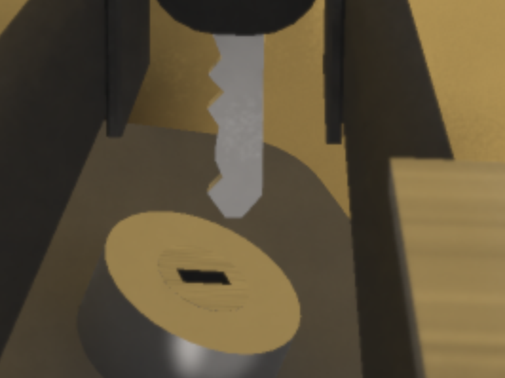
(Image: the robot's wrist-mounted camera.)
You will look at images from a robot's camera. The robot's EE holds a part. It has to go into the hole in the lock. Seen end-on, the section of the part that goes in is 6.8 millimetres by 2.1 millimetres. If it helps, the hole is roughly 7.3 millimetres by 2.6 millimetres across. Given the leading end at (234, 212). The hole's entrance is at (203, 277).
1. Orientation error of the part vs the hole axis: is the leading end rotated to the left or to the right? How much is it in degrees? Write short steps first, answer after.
Leading end at (234, 212)
20 mm back along its center line: (235, 56)
If it were straight, that would be at (294, 69)
The difference has a component of 60.1 px to the left
At about 8.45 px/mm, that's 60.1 / 8.45 = 7.1 mm
Its back end leans asin(7.1 / 20) = 21° that way, so its leading end points to the right
=> 21° right

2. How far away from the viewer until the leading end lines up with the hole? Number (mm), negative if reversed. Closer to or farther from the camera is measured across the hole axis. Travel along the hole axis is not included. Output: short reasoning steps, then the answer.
Leading end at (234, 212), hole at (203, 277)
Gap along the axis ≈ 14.0 mm
Pushed straight in, it lands at (193, 309)
Its miss has a component of 33.3 px toward the viewer
Scale that way ≈ 4.55 px/mm
Offset = 33.3 / 4.55 = 7.3 mm
=> 7.3

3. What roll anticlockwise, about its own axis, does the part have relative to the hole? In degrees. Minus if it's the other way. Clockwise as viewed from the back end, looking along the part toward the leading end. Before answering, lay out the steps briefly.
Across its leading end, its midline runs from (225, 212) to (242, 213)
Matched to the hole, that would run from (226, 214) to (241, 211)
So it's rolled about 28° clockwise
=> -28
